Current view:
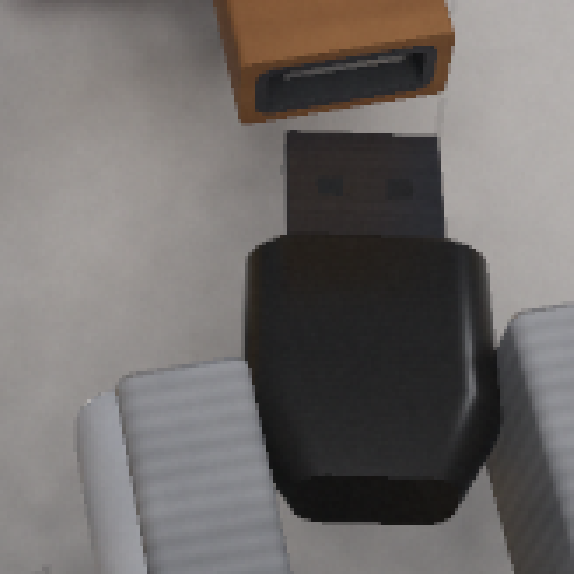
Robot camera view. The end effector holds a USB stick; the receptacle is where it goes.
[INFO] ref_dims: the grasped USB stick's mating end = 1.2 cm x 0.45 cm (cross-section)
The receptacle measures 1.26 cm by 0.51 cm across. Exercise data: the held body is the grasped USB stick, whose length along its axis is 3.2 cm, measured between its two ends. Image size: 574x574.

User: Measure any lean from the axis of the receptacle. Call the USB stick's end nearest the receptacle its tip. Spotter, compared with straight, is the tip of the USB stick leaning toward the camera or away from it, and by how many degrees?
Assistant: Away from the camera, 14°

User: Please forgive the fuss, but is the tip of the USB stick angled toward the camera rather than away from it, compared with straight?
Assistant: No

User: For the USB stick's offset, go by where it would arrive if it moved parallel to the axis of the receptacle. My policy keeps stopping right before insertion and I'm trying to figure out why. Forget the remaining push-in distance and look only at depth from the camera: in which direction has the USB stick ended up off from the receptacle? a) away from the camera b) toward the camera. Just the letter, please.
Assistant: a

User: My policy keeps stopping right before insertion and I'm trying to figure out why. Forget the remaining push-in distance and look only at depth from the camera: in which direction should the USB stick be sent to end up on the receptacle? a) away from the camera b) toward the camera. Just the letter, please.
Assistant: b

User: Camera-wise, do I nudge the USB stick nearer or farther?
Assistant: nearer

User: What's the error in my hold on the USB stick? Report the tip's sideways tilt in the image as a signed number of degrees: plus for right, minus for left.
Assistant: 9°
